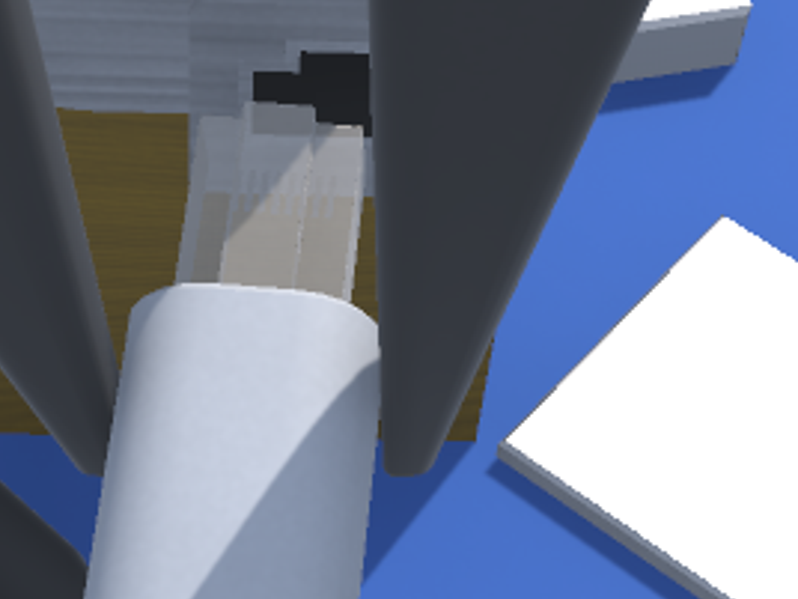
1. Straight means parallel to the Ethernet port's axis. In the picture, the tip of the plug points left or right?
right
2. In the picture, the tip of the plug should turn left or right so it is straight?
left
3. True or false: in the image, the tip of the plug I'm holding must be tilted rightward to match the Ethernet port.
False
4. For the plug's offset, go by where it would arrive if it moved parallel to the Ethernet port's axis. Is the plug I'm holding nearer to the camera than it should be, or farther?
It's nearer than it should be.
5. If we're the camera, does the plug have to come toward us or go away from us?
away from us
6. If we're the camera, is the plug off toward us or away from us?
toward us
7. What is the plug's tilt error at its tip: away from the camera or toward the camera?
The tip is off by 10° toward the camera.
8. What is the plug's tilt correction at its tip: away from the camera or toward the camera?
The tip needs 10° away from the camera.
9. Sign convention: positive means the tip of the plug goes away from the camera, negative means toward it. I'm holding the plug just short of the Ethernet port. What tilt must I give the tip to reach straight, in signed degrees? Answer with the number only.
10
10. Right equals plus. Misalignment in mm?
-3.6 mm
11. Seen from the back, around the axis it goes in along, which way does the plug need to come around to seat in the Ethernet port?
Clockwise
